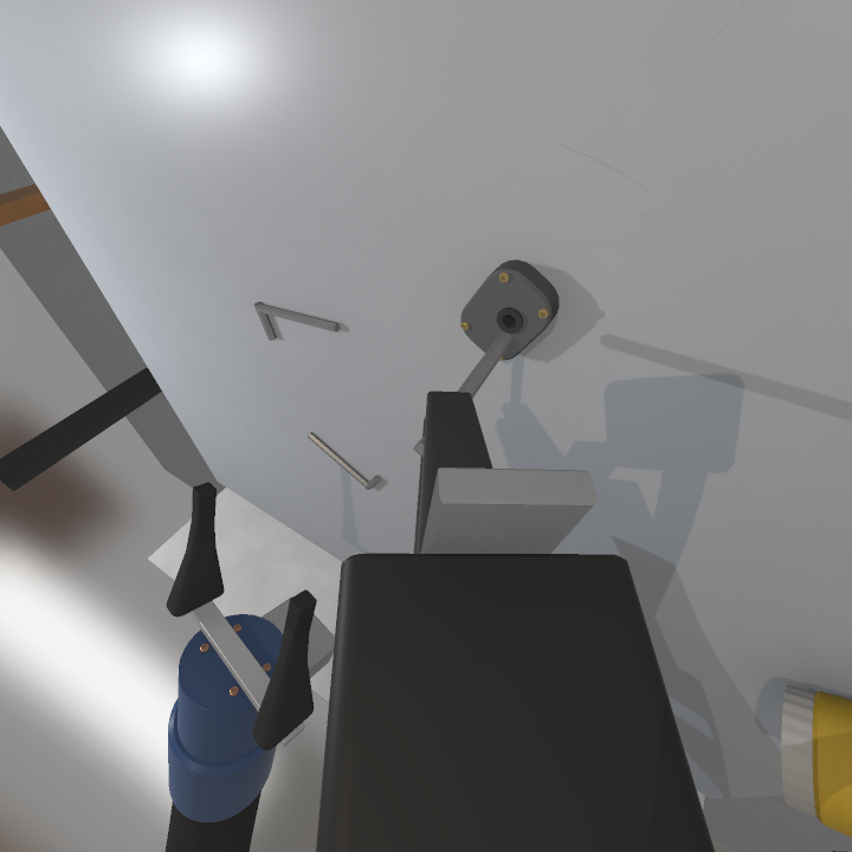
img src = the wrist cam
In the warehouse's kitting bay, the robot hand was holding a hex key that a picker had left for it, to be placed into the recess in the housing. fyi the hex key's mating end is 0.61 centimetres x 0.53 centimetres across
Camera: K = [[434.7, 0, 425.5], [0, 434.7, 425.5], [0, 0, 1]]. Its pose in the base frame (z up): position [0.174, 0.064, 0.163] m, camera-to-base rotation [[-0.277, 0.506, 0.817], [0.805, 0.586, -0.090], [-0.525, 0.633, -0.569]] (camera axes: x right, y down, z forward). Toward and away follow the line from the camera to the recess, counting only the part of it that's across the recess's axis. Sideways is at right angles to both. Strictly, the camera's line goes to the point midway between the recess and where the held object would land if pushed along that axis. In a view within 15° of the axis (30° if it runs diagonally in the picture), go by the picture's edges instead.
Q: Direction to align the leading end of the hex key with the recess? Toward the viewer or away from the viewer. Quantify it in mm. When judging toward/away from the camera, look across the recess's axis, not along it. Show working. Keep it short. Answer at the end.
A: Leading end at (505, 338), recess at (509, 321)
Gap along the axis ≈ 8.7 mm
Pushed straight in, it lands at (514, 327)
Its miss has a component of 1.5 px away from the viewer
Scale that way ≈ 1.92 px/mm
Offset = 1.5 / 1.92 = 0.8 mm
Answer: 0.8 mm toward

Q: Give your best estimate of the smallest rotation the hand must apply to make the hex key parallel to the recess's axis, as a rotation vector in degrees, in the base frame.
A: [2, 4, 0]

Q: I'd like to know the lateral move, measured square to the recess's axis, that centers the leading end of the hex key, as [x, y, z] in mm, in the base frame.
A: [-1.2, -3.4, 0.0]

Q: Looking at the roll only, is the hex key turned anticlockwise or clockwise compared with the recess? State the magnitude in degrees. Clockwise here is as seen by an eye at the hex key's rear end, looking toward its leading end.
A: 2° clockwise

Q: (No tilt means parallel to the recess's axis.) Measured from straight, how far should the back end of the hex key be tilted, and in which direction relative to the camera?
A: 4°, away from the camera

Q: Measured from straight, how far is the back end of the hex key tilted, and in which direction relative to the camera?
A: 4°, toward the camera
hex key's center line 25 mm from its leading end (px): (482, 371)
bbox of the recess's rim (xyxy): [502, 314, 515, 328]
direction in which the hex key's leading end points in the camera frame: [0.47, -0.62, 0.62]
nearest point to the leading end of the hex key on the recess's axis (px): (500, 331)
